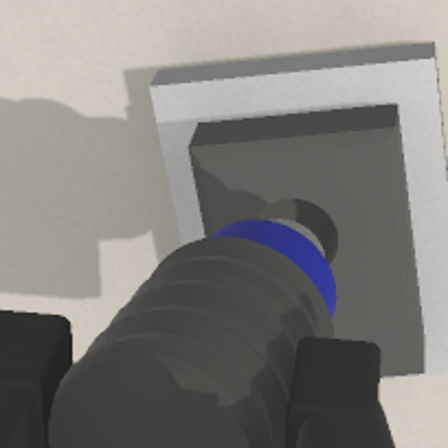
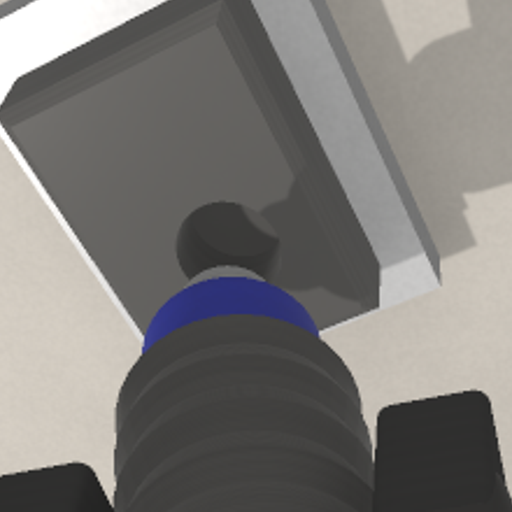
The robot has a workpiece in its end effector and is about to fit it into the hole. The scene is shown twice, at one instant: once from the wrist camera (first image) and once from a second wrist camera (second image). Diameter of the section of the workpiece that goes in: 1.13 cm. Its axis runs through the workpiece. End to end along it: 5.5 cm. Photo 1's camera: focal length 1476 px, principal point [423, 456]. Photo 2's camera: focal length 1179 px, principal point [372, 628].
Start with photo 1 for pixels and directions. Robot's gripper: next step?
Tilt the workpiece's rear end 10° right, pivoting on its tip. Shift the workpiece 1 mm right and 2 mm away from the camera. Then push it straight in.
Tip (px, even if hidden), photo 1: [285, 257]
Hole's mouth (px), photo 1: [294, 240]
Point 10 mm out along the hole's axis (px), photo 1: [288, 269]
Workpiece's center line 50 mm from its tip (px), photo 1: [164, 437]
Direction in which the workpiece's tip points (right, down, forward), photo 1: [0.18, -0.50, 0.85]
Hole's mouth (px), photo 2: [228, 252]
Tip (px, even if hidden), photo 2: [227, 310]
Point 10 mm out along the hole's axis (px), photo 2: [218, 296]
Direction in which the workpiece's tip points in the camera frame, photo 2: [-0.14, -0.68, 0.72]
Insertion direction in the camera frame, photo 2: [0.03, -0.71, 0.70]
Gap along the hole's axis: 10 mm
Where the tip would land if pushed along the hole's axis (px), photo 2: [237, 265]
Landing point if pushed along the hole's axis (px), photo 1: [291, 227]
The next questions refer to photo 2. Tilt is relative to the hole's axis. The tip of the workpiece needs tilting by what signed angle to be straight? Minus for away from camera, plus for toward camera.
+5°
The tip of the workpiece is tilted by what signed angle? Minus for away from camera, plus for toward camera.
-5°
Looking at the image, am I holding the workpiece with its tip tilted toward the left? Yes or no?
Yes
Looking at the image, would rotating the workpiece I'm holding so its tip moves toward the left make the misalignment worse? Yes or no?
Yes
